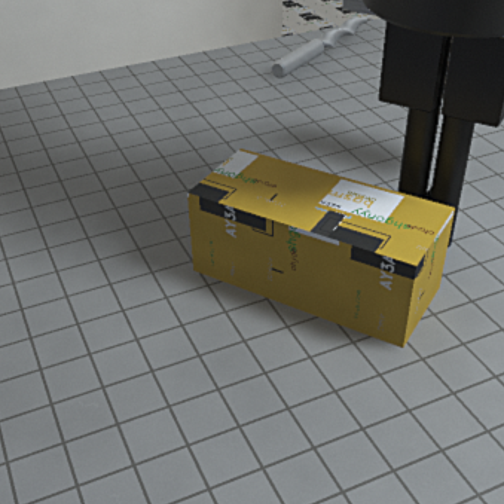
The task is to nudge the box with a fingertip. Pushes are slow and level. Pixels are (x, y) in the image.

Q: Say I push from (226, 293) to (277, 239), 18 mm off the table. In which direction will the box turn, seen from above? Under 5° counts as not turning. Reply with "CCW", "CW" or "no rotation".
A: CW
